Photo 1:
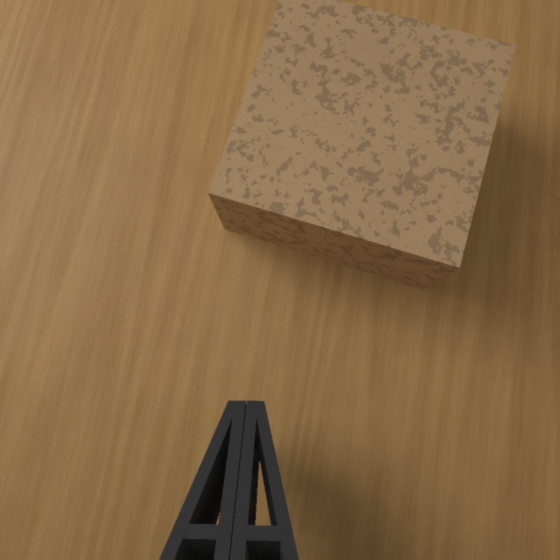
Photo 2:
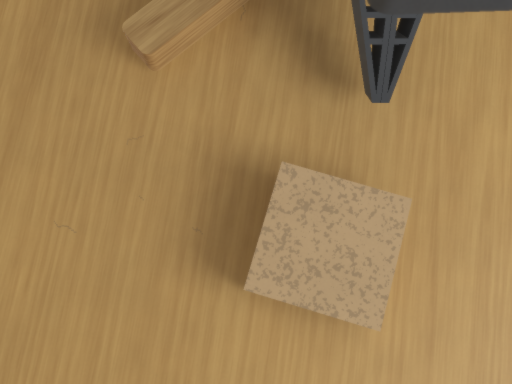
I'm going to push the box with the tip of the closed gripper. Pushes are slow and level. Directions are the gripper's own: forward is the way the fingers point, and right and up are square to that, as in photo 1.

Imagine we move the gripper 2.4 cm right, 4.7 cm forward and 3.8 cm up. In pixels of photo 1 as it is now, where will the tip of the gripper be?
(344, 185)

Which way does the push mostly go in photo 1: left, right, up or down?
up

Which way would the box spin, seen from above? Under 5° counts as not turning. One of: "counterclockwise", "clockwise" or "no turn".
no turn

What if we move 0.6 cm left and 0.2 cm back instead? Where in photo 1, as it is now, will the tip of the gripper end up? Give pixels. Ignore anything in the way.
(221, 430)

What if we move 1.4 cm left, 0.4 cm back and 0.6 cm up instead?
(184, 422)
